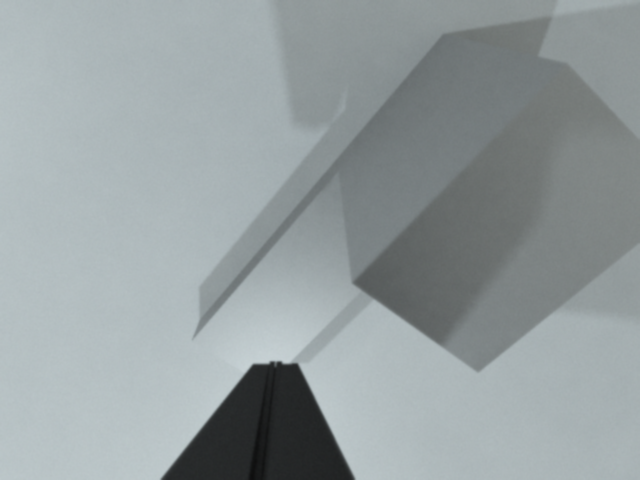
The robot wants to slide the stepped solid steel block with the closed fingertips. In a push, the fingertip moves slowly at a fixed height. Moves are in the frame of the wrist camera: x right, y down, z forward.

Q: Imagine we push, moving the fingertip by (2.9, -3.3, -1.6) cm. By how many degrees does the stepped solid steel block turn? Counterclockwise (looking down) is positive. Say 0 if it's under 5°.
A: 0
